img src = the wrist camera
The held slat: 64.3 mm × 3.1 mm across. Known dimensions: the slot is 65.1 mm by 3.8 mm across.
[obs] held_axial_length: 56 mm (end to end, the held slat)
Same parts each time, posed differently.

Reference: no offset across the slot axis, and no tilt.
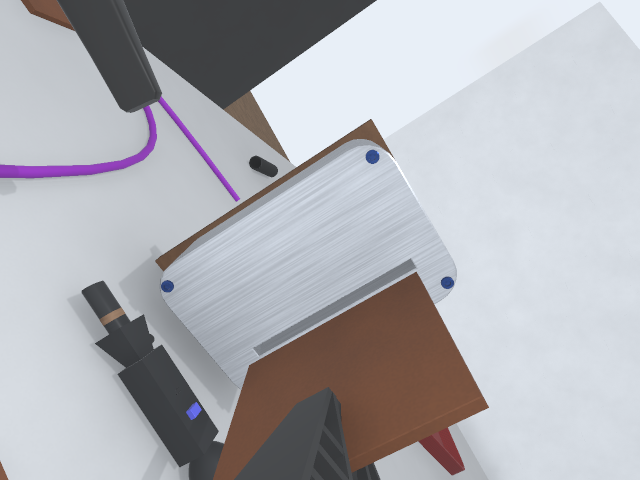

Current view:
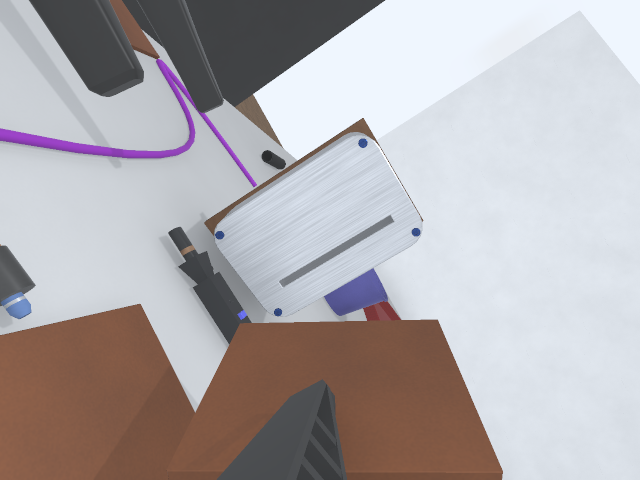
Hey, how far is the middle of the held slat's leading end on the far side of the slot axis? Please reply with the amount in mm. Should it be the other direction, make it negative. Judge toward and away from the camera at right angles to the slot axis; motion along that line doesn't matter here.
0

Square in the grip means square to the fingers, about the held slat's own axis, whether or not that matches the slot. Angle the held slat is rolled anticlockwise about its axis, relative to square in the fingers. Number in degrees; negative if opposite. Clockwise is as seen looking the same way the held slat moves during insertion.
-30

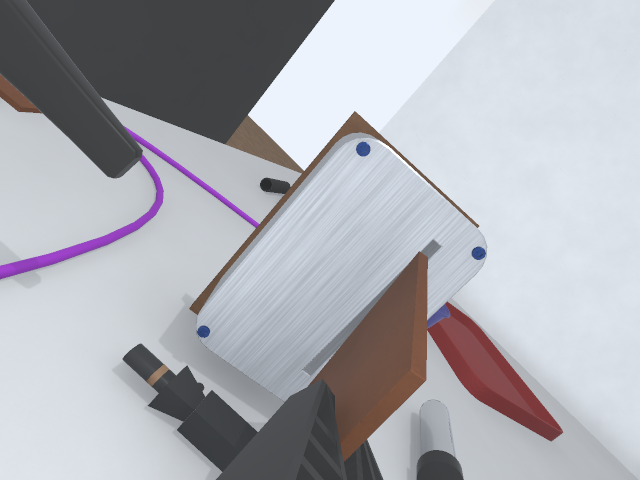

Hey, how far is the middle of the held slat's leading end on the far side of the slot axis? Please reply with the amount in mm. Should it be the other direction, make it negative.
2

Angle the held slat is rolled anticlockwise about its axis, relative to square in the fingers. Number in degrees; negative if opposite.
26

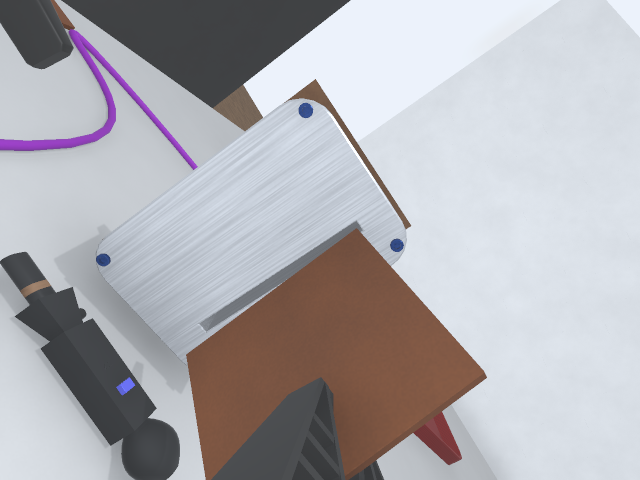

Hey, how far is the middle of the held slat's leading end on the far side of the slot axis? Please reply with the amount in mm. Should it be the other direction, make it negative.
0

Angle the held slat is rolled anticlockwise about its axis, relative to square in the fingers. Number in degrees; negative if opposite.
3

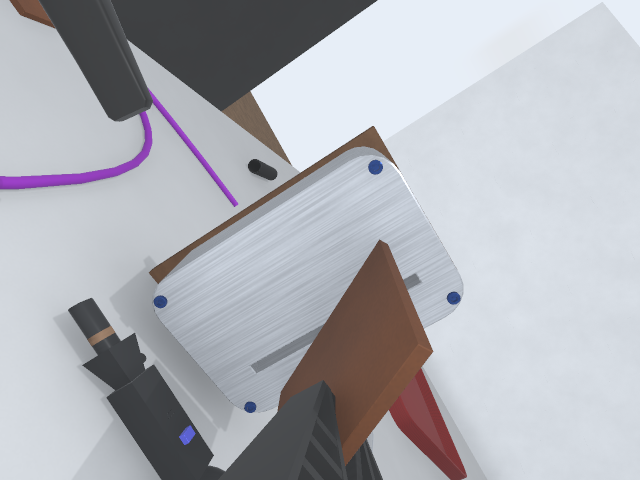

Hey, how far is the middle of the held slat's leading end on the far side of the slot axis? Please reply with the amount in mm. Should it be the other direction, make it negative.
-3

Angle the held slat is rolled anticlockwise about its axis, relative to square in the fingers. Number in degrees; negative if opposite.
28
